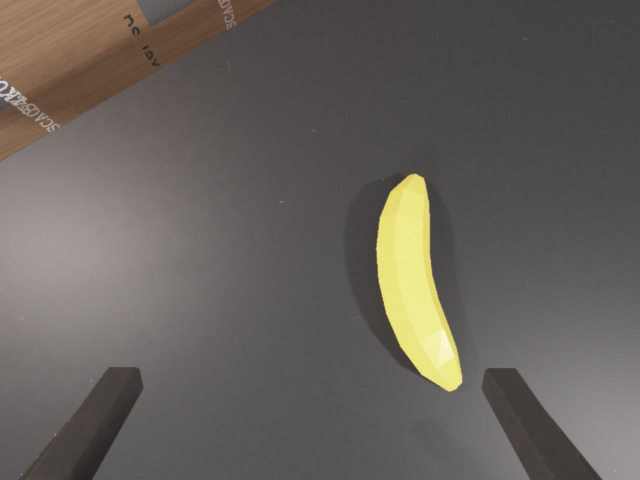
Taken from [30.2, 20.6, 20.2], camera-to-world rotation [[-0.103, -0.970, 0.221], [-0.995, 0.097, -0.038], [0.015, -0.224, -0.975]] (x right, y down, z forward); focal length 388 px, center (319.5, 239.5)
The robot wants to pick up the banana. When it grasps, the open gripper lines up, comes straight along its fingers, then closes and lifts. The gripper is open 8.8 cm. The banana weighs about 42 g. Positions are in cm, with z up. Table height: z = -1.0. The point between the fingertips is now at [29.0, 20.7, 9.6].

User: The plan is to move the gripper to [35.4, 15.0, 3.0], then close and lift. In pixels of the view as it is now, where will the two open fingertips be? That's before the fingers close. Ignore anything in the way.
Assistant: [327, 201] and [514, 203]

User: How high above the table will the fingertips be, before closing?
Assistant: 4.0 cm

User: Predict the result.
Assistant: The fingers miss it, and close on air.

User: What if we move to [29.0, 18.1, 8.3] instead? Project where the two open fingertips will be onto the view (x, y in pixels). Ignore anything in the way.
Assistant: [252, 362] and [548, 363]
